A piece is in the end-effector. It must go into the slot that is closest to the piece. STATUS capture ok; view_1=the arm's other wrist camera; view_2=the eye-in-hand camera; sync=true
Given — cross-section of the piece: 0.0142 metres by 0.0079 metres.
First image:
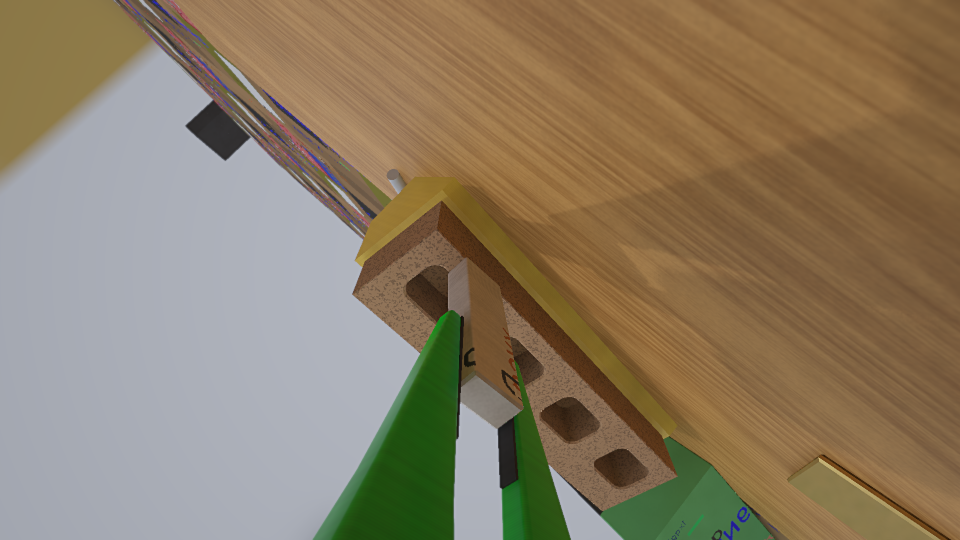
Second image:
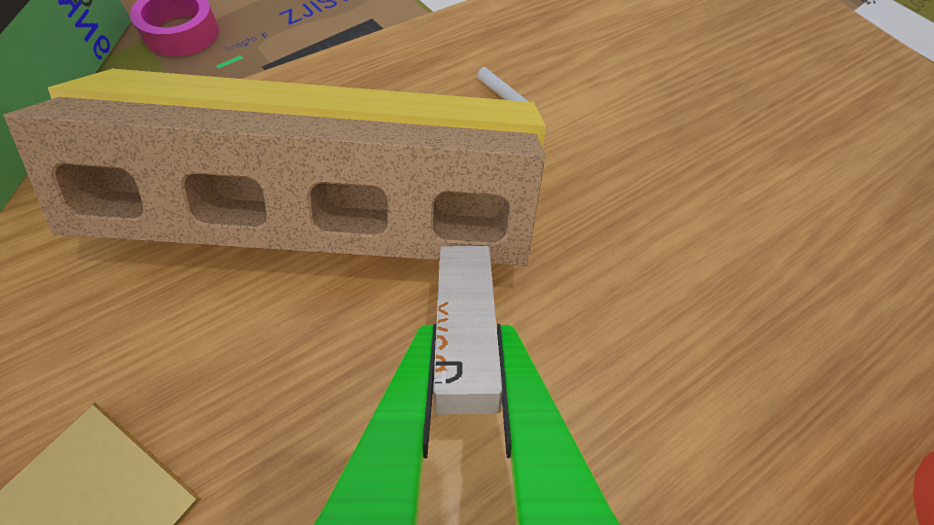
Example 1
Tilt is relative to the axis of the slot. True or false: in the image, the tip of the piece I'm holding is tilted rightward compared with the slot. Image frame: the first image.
False
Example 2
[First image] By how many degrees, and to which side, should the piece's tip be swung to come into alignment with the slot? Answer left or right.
3 degrees, right
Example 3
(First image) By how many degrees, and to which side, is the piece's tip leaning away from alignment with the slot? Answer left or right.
3 degrees, left
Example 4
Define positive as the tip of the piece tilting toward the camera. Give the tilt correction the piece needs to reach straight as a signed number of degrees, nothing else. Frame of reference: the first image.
5
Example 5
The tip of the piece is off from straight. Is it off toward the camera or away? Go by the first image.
away
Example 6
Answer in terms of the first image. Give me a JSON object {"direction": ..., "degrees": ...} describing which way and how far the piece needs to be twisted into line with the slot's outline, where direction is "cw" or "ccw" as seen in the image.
{"direction": "cw", "degrees": 4}
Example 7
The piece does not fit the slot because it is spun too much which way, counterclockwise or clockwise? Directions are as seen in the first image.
counterclockwise
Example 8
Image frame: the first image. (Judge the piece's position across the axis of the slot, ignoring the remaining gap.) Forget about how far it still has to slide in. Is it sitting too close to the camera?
Yes
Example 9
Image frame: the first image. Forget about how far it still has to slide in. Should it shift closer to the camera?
No
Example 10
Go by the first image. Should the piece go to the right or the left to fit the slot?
It should go to the left.
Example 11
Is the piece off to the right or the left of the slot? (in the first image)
It's off to the right.
